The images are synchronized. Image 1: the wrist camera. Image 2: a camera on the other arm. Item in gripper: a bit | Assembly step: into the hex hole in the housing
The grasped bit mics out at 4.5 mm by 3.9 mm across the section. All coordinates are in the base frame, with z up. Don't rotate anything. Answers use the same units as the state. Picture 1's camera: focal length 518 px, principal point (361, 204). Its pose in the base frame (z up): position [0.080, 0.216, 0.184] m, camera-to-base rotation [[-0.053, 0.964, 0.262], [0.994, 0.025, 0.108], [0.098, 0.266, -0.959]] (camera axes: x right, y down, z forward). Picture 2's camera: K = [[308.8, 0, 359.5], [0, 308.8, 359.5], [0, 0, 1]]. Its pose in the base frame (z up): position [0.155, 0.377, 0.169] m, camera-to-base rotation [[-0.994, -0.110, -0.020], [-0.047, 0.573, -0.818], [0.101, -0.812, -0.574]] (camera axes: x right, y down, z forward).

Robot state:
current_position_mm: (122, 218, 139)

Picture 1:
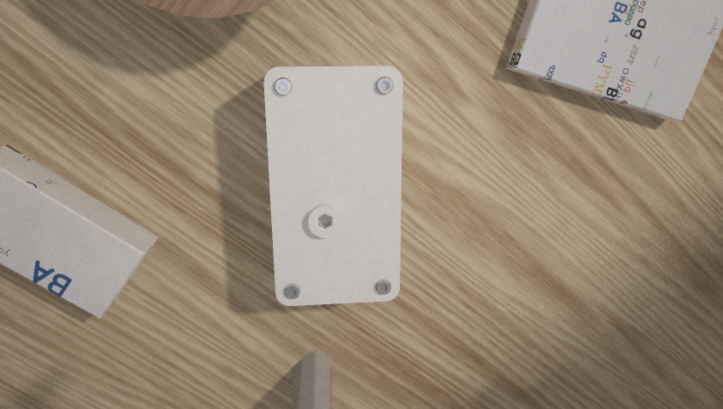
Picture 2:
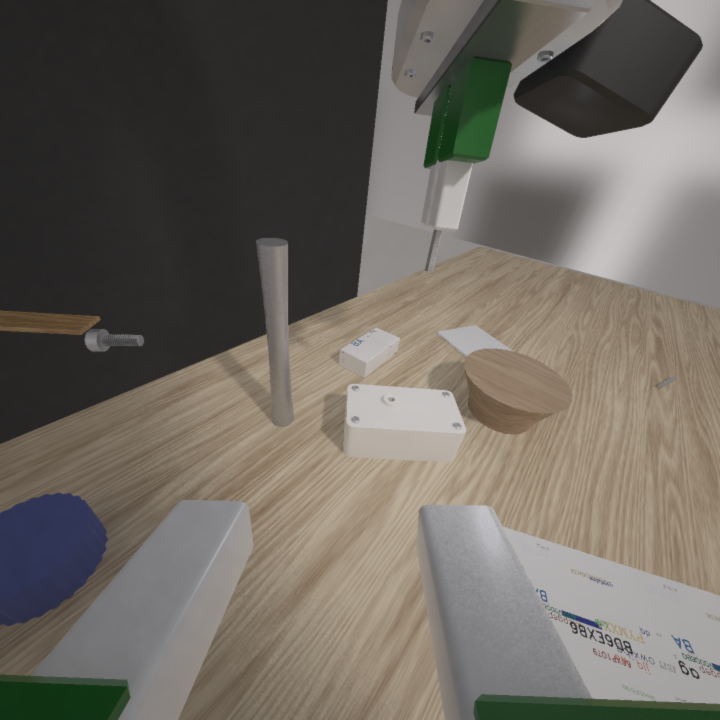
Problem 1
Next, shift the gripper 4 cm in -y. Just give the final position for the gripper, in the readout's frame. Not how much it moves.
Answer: (122, 178, 139)
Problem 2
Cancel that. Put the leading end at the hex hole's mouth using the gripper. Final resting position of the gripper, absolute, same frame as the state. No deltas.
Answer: (128, 222, 53)
